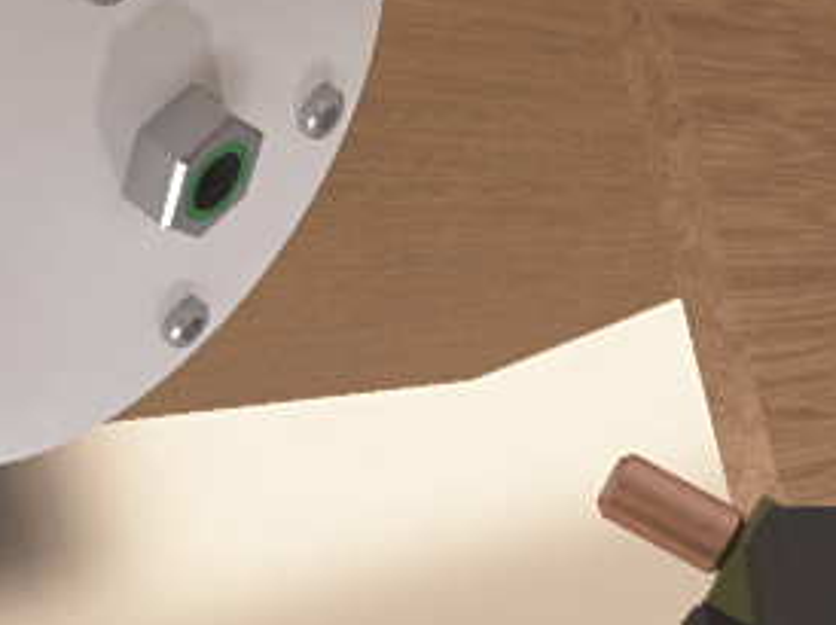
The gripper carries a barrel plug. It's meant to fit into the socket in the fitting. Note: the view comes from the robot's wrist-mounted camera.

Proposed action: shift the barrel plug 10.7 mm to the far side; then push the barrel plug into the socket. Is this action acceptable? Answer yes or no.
No. Tilt the barrel plug's tail end 9 deg toward the bottom of the picture and 5 deg to the near side, pivoting on its tip. Then make that move, and guide it straight in.
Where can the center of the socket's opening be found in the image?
(216, 181)
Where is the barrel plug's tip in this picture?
(608, 479)
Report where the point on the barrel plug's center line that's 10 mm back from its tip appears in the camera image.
(722, 541)
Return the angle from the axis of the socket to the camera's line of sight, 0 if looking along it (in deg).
64 deg
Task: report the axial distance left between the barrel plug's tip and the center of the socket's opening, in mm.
43.8 mm
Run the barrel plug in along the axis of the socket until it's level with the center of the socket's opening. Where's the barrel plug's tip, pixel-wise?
(166, 138)
